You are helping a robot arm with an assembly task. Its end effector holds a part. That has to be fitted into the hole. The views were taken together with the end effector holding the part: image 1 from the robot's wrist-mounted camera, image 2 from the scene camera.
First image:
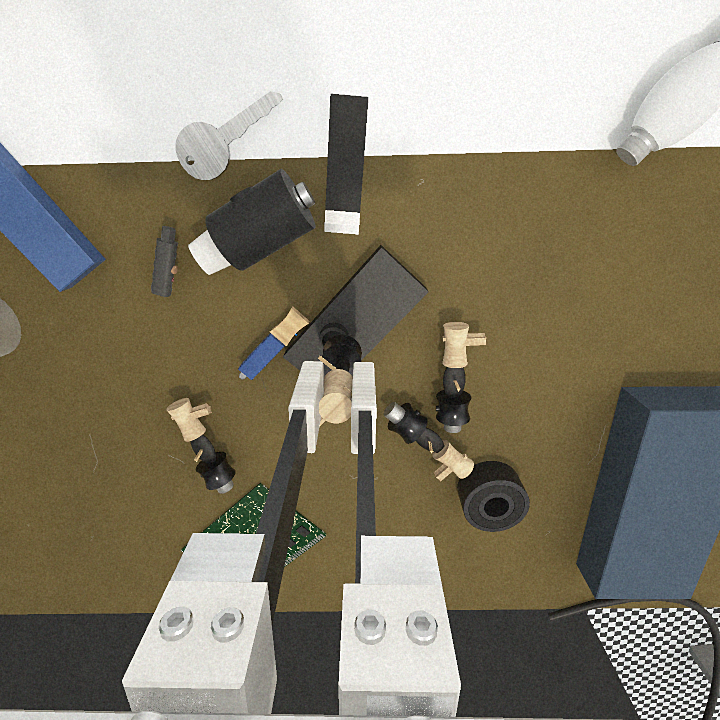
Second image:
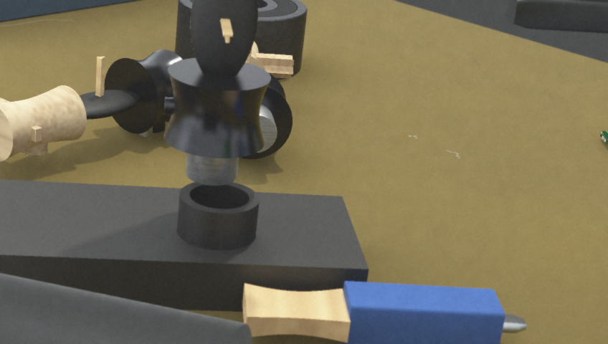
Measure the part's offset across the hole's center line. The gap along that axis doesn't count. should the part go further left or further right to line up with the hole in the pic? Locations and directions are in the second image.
further right

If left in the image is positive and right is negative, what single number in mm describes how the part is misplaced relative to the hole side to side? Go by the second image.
+1.9 mm

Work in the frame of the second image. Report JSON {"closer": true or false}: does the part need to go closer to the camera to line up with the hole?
{"closer": true}

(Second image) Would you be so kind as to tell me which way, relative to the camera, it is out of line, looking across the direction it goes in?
Away from the camera

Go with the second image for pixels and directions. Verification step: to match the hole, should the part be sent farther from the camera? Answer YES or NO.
NO
